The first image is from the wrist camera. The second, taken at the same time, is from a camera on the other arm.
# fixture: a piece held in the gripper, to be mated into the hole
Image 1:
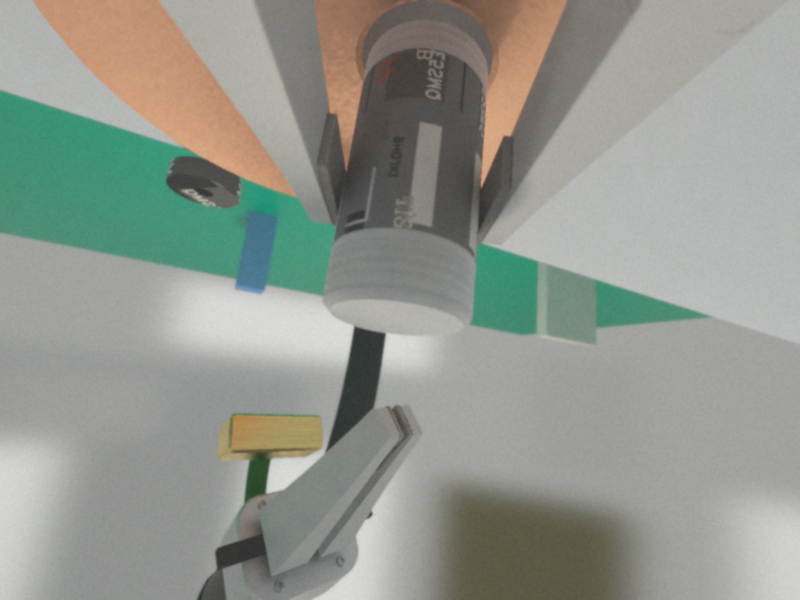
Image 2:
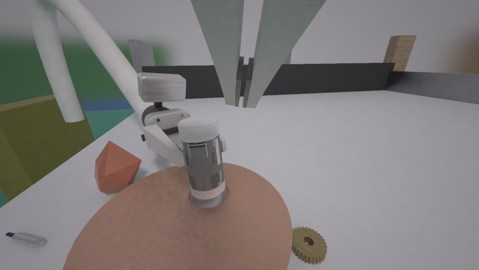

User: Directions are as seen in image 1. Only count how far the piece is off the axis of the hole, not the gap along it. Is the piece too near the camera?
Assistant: Yes

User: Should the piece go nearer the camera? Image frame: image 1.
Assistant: No

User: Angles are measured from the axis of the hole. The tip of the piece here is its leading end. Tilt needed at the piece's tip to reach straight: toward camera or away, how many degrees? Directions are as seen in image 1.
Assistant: Toward, 4.3°
